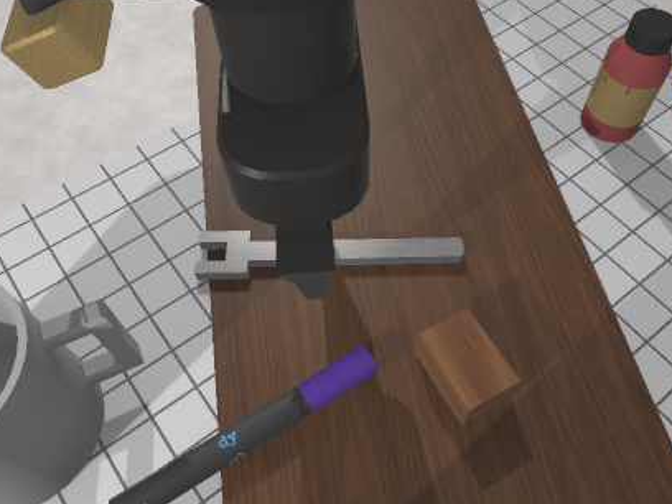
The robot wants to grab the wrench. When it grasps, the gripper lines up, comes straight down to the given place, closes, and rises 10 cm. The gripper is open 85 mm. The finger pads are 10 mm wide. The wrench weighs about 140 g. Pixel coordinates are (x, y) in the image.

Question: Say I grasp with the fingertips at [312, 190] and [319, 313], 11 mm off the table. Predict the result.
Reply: The fingers miss it, and close on air.
